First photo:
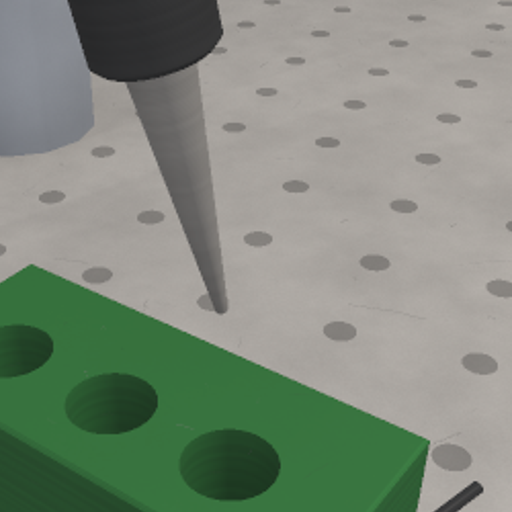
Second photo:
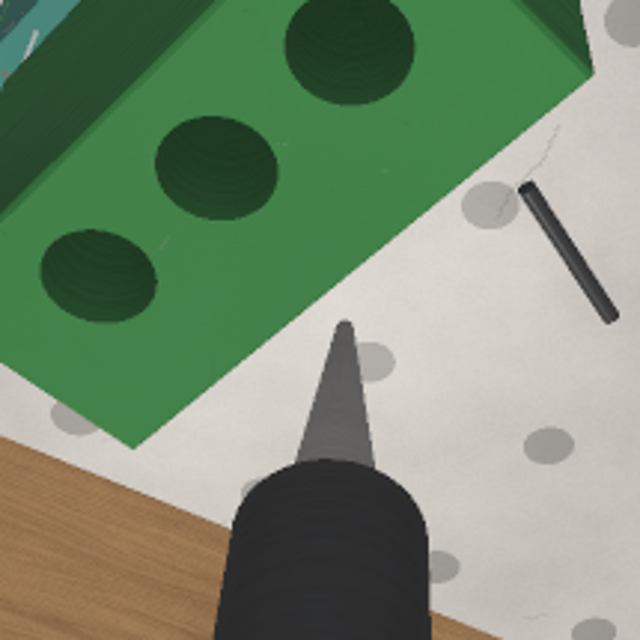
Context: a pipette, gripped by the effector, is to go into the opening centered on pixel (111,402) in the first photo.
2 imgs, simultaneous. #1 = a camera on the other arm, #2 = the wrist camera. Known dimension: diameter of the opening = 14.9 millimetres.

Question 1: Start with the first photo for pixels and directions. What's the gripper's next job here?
Swing the pipette's tail end 12 degrees to the right, pivoting on its tip. Shift the pipette 18.8 mm to the left and 16.9 mm toward the viewer. Then guide it straight in.

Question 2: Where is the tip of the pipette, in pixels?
(221, 310)

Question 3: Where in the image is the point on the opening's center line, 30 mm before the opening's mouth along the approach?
(96, 239)

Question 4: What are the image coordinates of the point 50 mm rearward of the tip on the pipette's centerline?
(149, 25)

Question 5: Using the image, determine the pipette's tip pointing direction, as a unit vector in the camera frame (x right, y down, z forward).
[0.22, 0.76, 0.61]

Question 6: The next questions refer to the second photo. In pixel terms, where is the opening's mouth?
(216, 169)

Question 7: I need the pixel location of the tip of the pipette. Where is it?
(344, 327)

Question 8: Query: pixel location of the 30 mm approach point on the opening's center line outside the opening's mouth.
(189, 324)

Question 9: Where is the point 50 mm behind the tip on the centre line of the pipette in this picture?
(328, 561)

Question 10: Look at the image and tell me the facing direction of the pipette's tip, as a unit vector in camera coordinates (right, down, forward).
[0.00, -0.47, 0.88]

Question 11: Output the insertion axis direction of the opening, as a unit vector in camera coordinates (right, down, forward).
[0.00, -0.64, 0.77]

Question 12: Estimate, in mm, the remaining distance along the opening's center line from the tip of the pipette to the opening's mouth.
5.1 mm

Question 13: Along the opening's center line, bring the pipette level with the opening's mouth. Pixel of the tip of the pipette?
(345, 303)

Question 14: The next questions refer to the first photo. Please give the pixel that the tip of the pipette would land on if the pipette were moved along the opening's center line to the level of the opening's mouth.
(221, 334)
